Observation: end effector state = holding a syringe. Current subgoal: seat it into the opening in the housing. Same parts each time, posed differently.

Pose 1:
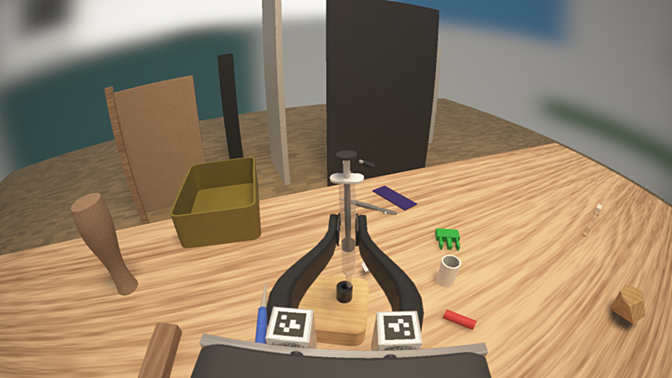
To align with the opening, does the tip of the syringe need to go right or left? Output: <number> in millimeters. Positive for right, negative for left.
-3.5

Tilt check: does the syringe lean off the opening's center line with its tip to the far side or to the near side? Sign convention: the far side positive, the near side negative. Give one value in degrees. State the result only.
0

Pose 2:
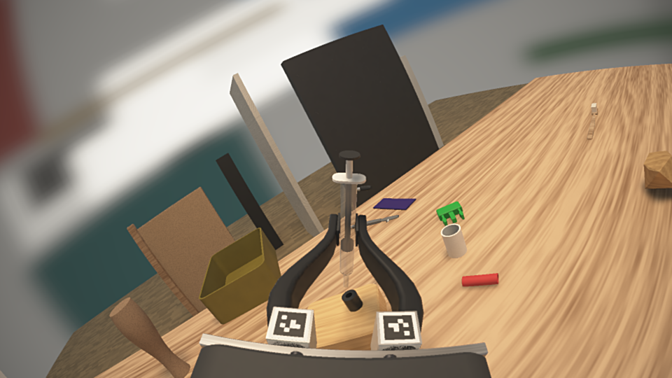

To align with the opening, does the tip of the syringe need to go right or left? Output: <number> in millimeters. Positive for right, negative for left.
-2.2

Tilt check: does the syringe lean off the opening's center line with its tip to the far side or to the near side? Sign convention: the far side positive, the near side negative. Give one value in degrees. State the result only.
+19

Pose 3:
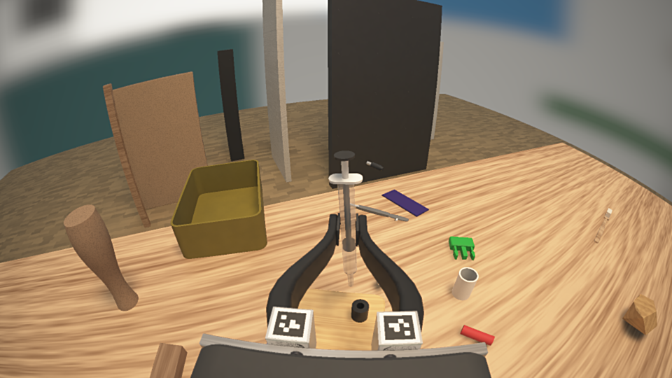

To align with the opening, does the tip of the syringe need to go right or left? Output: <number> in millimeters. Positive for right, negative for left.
+8.6

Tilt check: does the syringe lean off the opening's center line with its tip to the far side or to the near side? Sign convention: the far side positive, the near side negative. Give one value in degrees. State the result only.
0

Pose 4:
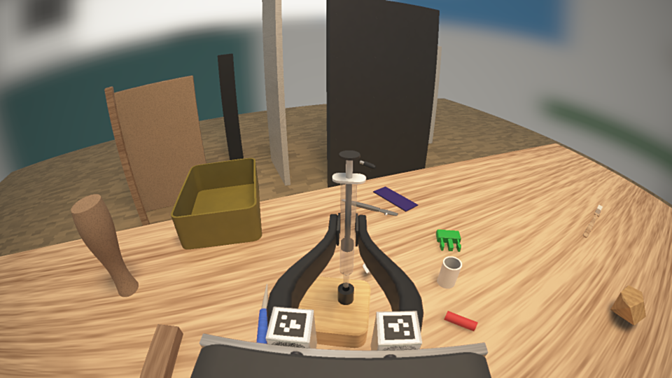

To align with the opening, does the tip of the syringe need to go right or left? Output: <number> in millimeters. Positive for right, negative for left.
+0.1

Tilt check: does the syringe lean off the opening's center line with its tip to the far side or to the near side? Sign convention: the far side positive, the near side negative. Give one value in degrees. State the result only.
0

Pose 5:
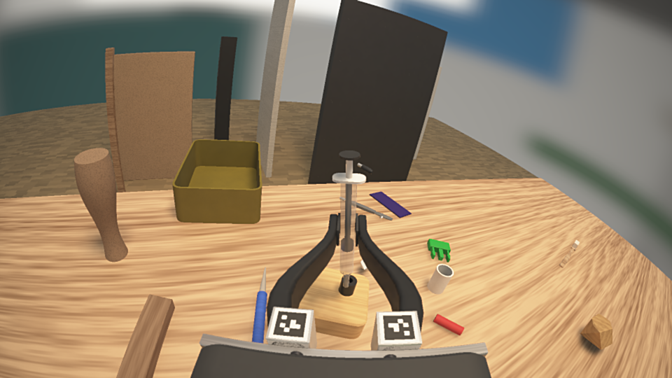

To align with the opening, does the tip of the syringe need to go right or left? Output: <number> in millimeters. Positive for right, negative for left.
+1.3

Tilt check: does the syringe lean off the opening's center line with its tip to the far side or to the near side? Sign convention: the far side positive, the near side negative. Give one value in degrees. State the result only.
+3

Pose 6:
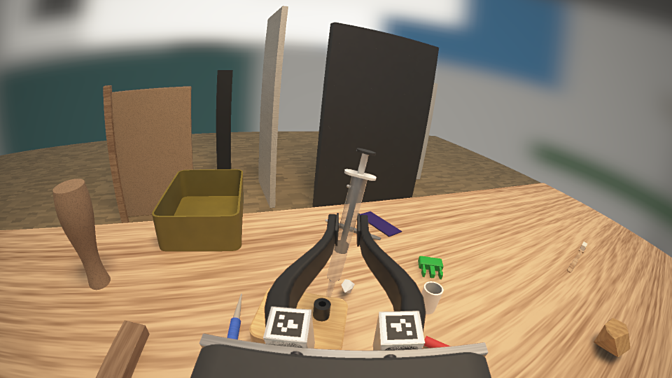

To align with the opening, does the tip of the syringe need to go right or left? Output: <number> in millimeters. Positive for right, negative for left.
-3.9

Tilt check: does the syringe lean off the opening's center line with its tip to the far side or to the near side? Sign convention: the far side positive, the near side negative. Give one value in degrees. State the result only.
-7

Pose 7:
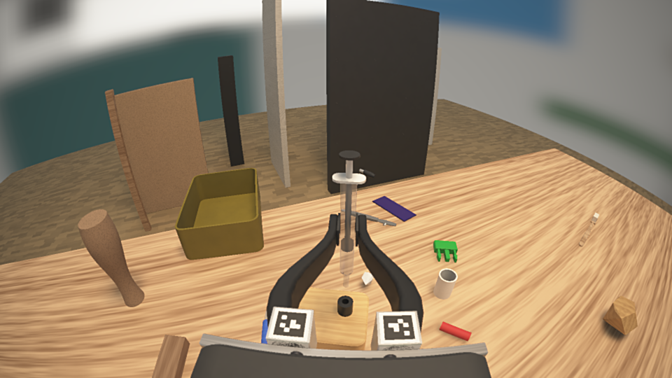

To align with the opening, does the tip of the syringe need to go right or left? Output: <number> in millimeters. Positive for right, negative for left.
0.0

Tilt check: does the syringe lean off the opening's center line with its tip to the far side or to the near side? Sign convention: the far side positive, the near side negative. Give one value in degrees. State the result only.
0

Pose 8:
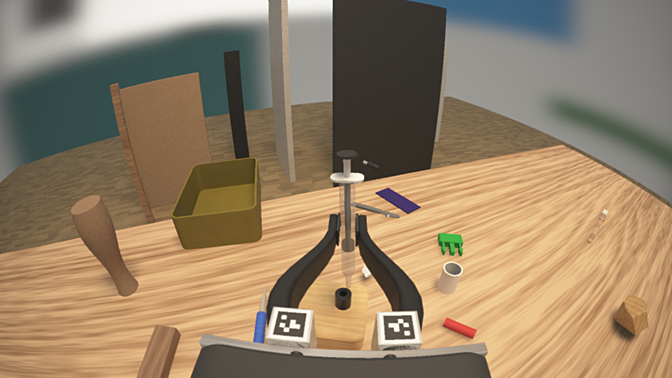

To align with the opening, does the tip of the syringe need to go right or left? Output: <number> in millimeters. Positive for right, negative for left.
-4.0

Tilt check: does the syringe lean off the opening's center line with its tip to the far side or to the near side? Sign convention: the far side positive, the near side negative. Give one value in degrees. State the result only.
-2
